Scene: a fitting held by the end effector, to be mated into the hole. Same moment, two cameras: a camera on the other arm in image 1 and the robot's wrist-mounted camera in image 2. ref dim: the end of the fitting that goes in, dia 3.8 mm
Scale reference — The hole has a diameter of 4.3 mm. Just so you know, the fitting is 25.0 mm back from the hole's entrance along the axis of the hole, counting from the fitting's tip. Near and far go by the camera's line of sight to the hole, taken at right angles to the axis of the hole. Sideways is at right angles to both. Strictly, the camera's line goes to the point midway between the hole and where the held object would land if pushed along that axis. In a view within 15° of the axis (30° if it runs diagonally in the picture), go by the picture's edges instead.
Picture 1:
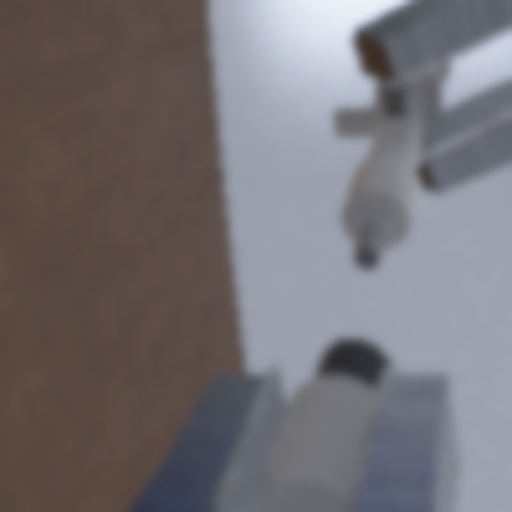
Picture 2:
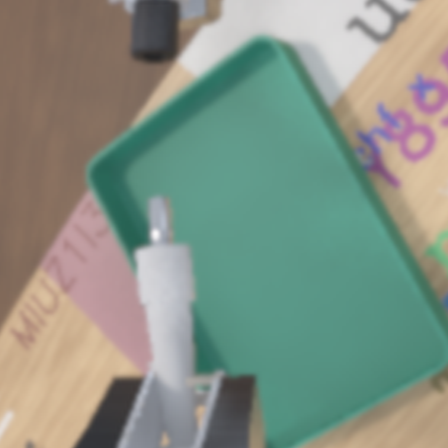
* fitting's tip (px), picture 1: (366, 259)
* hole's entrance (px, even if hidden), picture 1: (357, 366)
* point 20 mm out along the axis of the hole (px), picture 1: (389, 275)
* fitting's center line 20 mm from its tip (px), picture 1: (387, 177)
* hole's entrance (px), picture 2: (154, 56)
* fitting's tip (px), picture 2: (158, 199)
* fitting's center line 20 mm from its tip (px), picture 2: (168, 312)
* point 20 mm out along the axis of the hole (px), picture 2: (150, 166)
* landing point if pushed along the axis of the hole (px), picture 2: (162, 63)
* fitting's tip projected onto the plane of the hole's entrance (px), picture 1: (324, 371)
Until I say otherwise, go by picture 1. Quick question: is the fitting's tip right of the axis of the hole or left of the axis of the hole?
left
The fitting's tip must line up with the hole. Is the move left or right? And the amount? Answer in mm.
3 mm right
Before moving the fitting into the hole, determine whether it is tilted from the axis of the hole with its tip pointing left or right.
right
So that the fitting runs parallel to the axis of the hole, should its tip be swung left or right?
left
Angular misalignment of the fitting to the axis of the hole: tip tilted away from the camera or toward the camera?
away
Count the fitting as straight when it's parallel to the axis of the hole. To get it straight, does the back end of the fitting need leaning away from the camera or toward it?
Away from the camera
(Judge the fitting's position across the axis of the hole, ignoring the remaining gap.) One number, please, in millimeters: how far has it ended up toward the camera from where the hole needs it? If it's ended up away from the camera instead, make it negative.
-2 mm
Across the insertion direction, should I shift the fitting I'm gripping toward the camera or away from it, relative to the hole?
I should shift it toward the camera.
